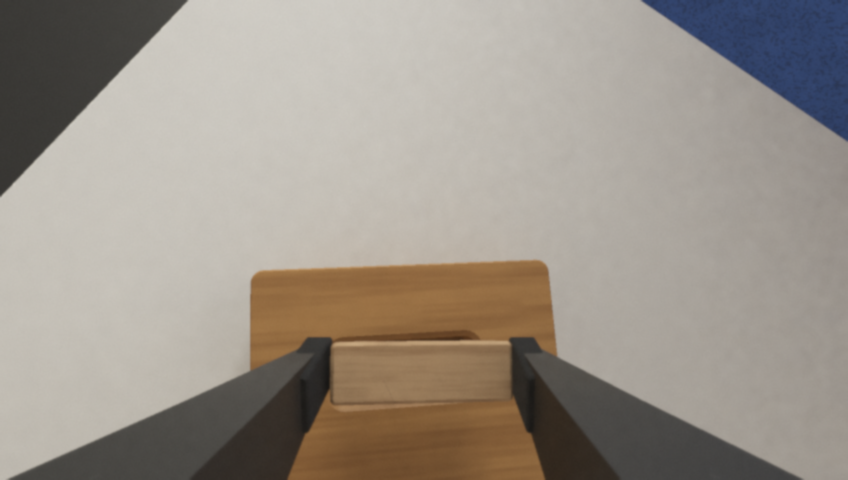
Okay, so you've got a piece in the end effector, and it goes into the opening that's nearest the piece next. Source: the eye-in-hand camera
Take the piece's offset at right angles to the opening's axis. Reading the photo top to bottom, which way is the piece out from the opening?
Toward the top
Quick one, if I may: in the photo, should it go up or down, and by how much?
Down, 1.9 mm
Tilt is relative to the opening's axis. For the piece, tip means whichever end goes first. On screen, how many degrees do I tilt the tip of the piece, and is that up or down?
2°, down
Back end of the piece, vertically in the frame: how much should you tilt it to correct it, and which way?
2°, up
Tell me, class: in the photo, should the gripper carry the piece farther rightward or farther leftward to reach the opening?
It should carry it farther rightward.
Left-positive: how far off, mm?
0.7 mm
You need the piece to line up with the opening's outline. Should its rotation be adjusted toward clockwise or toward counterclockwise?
It should be adjusted toward counterclockwise.
